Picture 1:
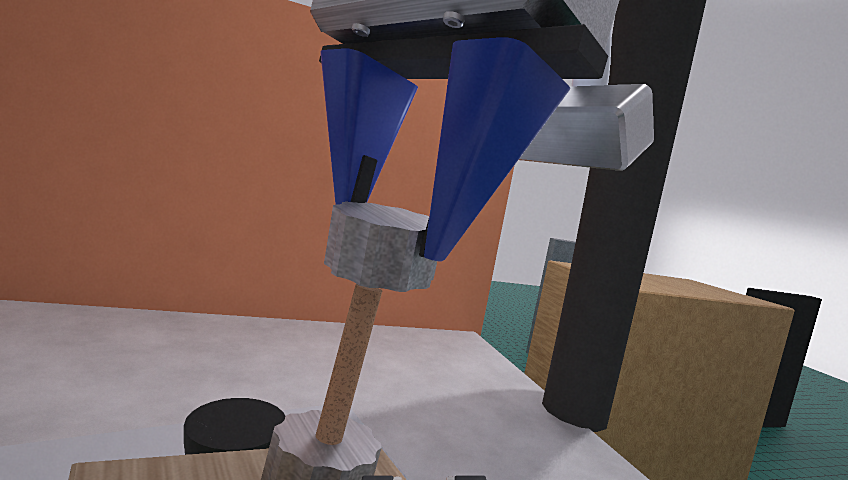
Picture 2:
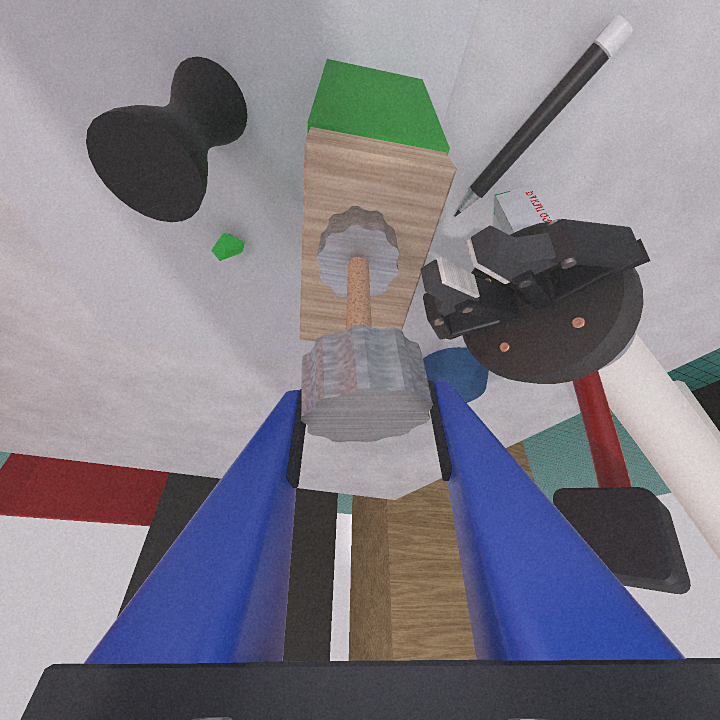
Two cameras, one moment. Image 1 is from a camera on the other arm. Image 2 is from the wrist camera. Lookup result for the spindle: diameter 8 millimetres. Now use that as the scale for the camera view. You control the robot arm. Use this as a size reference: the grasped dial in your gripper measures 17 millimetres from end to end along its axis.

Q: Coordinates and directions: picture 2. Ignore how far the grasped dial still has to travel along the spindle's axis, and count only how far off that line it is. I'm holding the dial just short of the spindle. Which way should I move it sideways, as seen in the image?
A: Left.
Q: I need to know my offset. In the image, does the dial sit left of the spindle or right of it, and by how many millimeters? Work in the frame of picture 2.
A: Right of it, 0.8 mm
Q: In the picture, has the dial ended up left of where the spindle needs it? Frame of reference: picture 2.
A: No
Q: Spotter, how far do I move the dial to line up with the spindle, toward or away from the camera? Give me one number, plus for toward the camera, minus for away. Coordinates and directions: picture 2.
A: -1.5 mm
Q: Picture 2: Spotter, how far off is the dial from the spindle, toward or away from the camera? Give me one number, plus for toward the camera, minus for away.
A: +1.5 mm
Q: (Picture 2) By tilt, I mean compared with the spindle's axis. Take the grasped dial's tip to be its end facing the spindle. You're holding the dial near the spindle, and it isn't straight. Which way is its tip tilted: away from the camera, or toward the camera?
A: toward
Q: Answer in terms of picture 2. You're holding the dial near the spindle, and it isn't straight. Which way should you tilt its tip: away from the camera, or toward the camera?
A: away
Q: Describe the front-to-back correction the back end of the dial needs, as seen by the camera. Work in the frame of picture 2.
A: Leaning toward the camera
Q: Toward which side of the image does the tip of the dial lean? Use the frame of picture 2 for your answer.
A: Left
